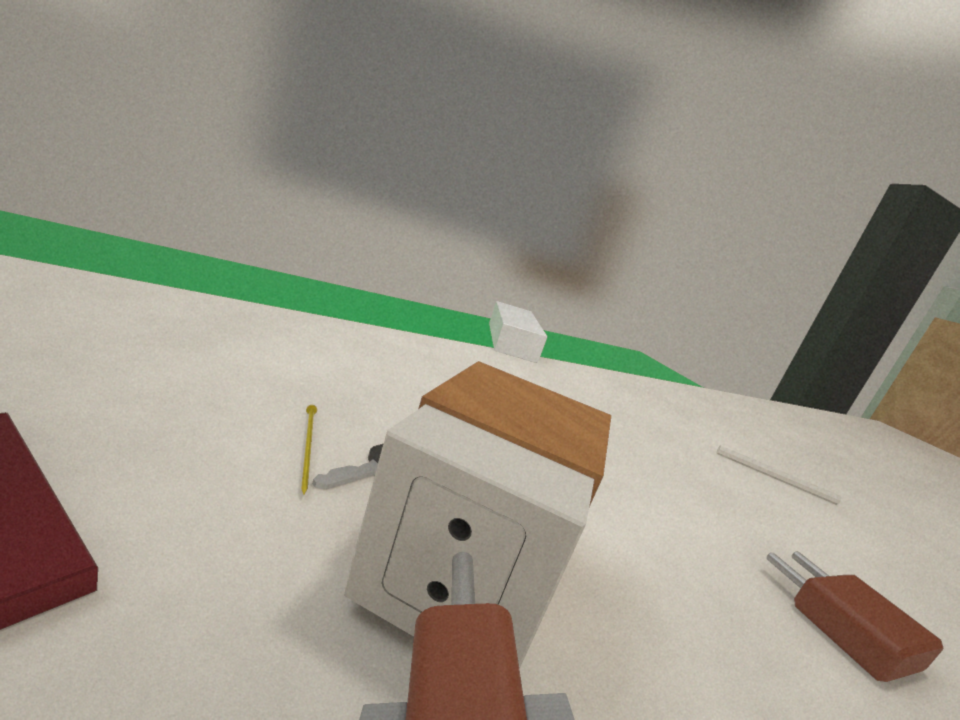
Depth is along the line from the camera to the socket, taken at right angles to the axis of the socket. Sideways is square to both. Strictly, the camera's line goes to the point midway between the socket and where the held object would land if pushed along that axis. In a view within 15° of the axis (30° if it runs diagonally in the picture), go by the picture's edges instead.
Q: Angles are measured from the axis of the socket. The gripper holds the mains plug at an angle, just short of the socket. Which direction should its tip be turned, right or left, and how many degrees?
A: Right, 21.0 degrees
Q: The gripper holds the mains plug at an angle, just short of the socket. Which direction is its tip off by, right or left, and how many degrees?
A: Left, 21.0 degrees
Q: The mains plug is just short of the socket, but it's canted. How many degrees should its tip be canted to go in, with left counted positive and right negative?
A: -21.0°
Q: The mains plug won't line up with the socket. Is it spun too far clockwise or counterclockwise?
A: It's spun 18.1° too far counterclockwise.
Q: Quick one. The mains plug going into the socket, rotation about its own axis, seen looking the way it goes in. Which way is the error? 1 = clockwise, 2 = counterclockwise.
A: 2
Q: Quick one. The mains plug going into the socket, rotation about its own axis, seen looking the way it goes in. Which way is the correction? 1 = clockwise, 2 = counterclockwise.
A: 1
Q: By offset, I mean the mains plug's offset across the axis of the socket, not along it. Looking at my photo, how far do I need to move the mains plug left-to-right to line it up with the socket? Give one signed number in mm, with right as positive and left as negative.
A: -7 mm
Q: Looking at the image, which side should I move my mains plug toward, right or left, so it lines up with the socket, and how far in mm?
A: Left, 7 mm
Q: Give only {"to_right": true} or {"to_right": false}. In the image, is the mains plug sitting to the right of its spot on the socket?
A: {"to_right": true}
